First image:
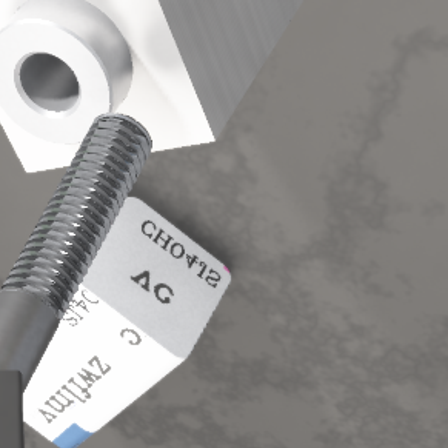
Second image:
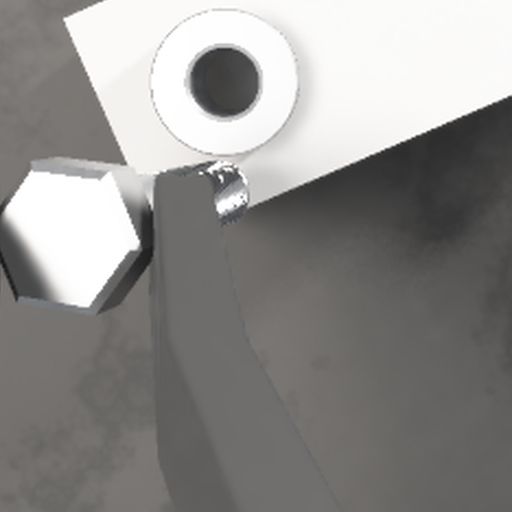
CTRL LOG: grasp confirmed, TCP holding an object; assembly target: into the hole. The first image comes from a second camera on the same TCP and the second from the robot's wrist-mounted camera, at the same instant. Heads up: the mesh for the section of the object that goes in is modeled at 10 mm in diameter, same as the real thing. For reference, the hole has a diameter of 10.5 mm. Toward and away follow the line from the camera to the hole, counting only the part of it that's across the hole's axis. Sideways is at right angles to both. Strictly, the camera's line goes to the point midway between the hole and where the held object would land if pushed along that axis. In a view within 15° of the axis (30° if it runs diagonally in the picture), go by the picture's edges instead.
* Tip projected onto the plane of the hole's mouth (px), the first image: (142, 107)
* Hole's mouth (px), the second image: (223, 82)
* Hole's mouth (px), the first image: (47, 85)
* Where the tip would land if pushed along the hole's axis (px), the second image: (220, 189)
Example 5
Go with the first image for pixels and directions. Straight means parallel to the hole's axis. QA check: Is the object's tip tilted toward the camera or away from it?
The tip is tilted 10° toward the camera.
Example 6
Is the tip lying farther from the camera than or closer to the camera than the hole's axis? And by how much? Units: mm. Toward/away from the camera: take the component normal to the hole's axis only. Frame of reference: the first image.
Closer, 8.3 mm
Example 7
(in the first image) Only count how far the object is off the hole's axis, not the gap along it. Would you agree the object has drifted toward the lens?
Yes
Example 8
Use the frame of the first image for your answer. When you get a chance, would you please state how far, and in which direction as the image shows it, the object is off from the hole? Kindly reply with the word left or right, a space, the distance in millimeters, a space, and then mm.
right 13.8 mm
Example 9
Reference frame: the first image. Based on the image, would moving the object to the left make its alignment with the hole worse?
No
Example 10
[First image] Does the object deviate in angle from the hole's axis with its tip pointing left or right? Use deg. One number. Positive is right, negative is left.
-6
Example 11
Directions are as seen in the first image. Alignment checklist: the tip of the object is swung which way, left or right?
left
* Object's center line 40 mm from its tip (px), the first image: (7, 348)
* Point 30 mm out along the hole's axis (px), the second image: (211, 84)
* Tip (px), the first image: (123, 134)
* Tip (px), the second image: (217, 193)
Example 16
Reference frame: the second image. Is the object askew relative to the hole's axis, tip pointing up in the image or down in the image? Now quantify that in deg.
0°
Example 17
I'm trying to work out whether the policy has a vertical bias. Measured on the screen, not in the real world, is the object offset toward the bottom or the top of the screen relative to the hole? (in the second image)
Bottom
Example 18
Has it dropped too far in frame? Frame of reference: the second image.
Yes
